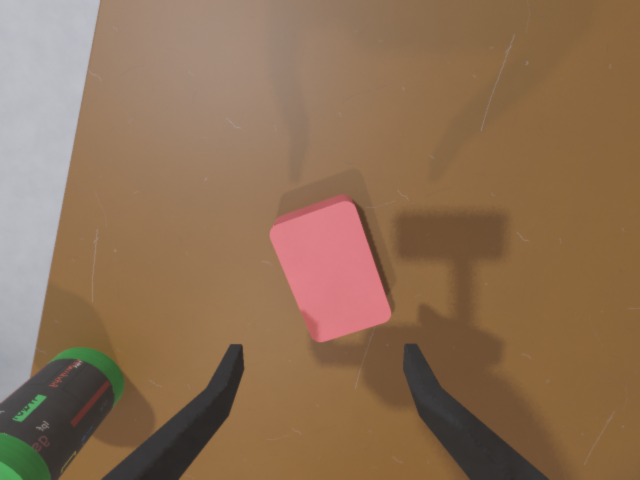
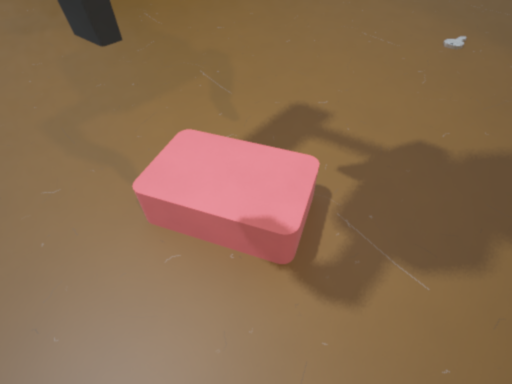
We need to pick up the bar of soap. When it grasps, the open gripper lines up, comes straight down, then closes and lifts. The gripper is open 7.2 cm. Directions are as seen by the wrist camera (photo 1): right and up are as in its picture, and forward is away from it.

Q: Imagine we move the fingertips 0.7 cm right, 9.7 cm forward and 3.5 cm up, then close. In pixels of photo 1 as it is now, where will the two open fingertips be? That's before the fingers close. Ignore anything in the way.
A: [281, 264] and [381, 264]

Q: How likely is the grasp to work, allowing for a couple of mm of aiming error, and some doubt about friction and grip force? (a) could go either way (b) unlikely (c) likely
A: c
